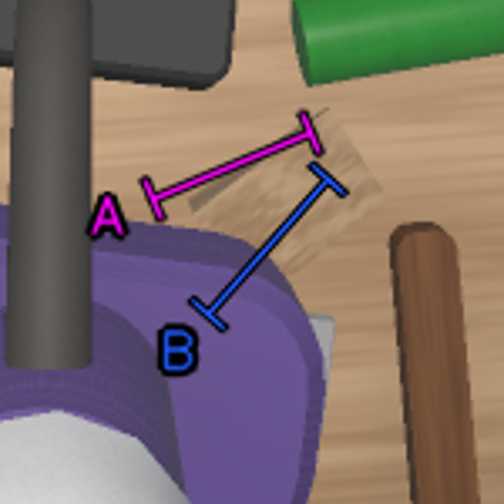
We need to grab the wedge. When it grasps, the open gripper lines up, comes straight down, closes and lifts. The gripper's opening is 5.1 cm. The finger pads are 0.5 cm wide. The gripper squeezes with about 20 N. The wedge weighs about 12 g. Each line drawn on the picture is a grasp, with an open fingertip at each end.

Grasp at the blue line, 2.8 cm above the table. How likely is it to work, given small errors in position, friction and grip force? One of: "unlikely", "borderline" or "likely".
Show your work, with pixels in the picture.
Open fingertips: [208, 314] and [327, 179]
Way in: clear.
Between the pads: nothing. They close 0.7 cm short of it.
Answer: unlikely
